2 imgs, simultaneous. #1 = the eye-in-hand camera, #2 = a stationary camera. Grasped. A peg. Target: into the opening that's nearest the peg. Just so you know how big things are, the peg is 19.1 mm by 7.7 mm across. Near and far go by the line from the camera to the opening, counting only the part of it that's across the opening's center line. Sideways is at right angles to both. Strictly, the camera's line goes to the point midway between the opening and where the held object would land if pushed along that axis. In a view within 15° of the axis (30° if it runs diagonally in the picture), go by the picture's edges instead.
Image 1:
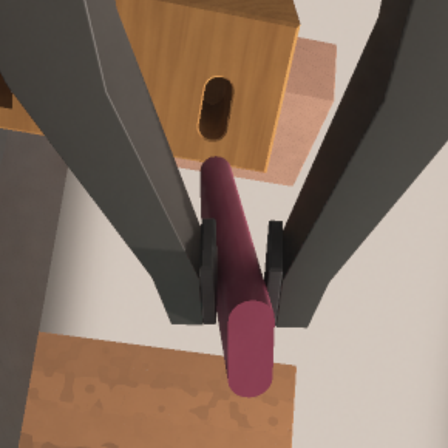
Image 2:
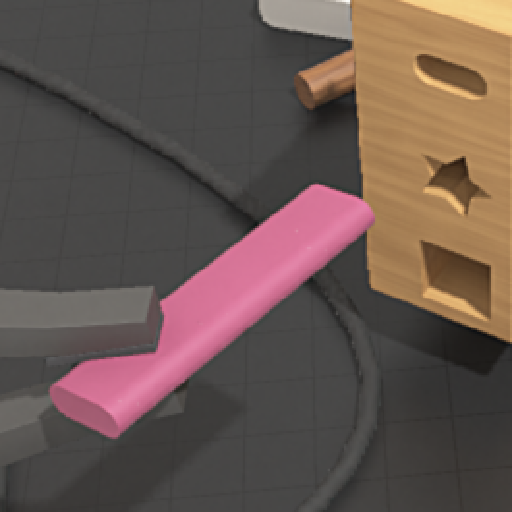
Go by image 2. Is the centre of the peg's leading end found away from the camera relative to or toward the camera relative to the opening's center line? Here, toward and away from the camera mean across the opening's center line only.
toward

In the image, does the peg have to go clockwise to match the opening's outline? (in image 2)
Yes.

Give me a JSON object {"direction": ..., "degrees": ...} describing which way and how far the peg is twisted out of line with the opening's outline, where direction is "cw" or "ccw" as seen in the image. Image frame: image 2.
{"direction": "ccw", "degrees": 10}

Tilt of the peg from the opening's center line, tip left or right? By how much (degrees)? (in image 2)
8 deg right

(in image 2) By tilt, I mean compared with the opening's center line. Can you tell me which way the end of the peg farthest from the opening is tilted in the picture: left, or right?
Left
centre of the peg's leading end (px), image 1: (215,193)
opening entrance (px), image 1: (215,109)
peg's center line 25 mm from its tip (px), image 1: (224,232)
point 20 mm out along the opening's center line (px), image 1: (215,136)
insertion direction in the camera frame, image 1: [-0.04, -0.60, 0.80]
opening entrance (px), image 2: (450,76)
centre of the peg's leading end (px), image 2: (341,205)
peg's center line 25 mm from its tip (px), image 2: (265,266)
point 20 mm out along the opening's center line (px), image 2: (408,123)
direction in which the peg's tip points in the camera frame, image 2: [0.55, -0.45, 0.70]
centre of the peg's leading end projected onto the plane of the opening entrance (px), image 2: (456,78)
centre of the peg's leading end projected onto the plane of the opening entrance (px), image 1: (215,115)

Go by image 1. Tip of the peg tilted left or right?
Left

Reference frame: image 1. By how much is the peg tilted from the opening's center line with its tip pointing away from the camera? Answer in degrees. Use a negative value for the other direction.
7

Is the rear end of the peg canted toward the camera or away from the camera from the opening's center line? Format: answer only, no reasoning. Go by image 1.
toward
